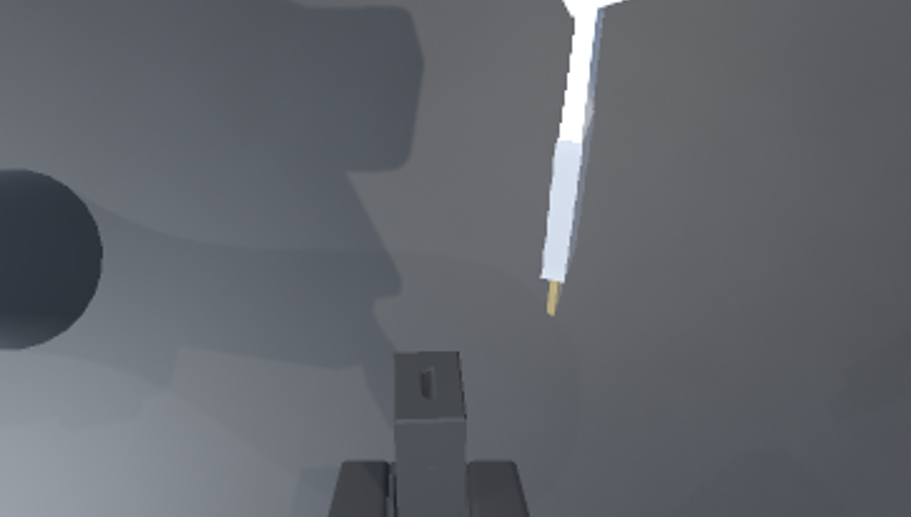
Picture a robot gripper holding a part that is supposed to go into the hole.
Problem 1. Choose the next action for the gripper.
Tilt the part's tail end 5° to the far side, pivoting on its tip. Twist it 21° counterclockwise, as seen from its tail end. Shift the part 1.91 cm left and 1.89 cm to the near side. Then push it straight in.
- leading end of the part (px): (553, 303)
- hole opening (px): (428, 383)
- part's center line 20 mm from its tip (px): (565, 206)
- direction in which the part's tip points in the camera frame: [0.02, 0.76, 0.66]
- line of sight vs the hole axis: 47°
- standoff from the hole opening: 0.26 cm
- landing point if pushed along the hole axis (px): (552, 316)
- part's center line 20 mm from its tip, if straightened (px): (566, 200)
